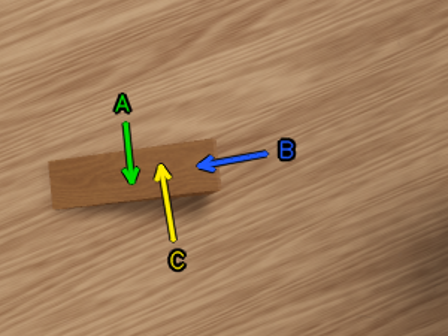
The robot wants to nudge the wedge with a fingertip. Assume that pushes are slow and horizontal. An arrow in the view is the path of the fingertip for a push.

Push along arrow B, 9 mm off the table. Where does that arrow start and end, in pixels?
From (265, 153) to (200, 165)

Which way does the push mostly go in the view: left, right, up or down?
left

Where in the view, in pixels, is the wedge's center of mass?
(153, 173)

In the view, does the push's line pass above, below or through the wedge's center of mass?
Through it

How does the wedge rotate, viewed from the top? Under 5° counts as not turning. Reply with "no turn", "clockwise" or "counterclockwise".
no turn
